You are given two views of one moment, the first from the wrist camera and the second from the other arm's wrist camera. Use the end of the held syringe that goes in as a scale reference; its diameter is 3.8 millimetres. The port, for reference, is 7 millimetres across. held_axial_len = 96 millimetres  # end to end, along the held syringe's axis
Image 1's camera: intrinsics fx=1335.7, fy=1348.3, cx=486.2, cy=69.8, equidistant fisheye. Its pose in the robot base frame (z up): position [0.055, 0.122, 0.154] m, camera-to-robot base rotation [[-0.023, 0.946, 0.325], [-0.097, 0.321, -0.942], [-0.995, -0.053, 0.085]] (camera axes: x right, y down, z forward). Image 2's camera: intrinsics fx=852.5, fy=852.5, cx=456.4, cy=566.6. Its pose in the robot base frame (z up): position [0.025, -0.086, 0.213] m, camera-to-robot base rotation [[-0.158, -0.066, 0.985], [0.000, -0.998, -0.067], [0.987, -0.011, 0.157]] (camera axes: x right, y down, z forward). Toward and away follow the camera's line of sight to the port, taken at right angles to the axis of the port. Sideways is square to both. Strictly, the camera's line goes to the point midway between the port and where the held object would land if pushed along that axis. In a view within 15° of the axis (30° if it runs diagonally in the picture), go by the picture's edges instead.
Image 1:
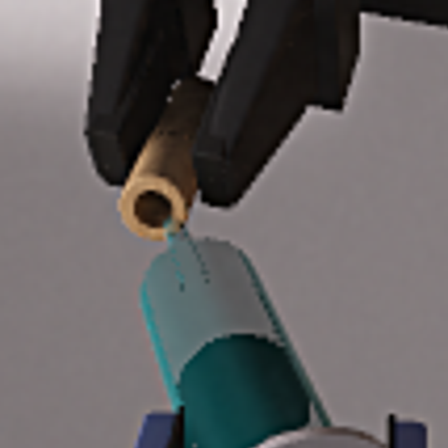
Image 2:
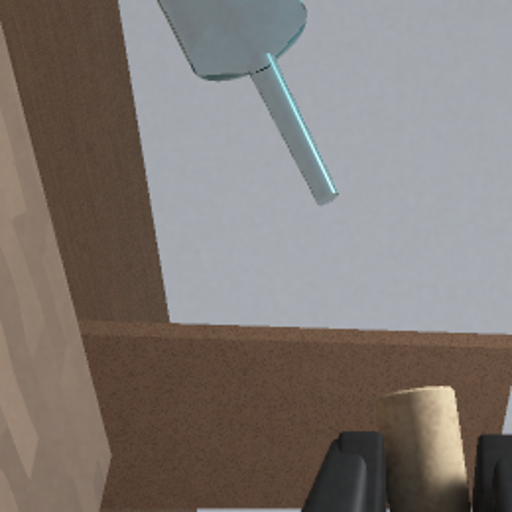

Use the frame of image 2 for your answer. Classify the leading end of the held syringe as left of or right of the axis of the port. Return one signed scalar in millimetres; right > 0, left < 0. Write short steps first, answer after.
Tip at (328, 199), port at (413, 393)
Gap along the axis ≈ 24.9 mm
Pushed straight in, it lands at (357, 392)
Its miss has a component of 55.0 px left
Scale that way ≈ 7.26 px/mm
Offset = 55.0 / 7.26 = 7.6 mm
So: -7.6

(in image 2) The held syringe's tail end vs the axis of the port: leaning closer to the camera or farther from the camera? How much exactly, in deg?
Closer, 2 degrees

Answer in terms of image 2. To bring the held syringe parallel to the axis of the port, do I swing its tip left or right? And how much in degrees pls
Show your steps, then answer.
Tip at (328, 199)
20 mm back along its center line: (254, 50)
If it were straight, that would be at (303, 38)
The difference has a component of 50.8 px left
At about 7.93 px/mm, that's 50.8 / 7.93 = 6.4 mm
Its tail end leans asin(6.4 / 20) = 19° that way, so its tip points right
So: Left, 19 degrees

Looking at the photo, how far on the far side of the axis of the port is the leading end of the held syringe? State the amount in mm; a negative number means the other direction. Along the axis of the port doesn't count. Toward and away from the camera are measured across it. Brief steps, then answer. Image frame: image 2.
Image 2: tip at (328, 199), port at (413, 393)
Image 1: tip at (174, 226), port at (153, 209)
Let g be the gap along the axis, d the offset away from image 2's camera, and s the offset to the right in image 2
s ≈ -7.6 mm
In image 2 it looks 25.9 mm out along the axis: 0.99 g - 0.12 d = 25.9
In image 1 it looks 1.1 mm out along the axis: 0.46 g + 0.84 d + 0.3 s = 1.1
Solving: g = 25.0 mm, d = -9.7 mm
So: -9.7
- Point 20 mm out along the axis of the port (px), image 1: (130, 264)
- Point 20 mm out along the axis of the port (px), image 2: (392, 251)
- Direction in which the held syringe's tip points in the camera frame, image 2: [0.45, 0.88, 0.13]
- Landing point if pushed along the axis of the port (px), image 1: (199, 160)
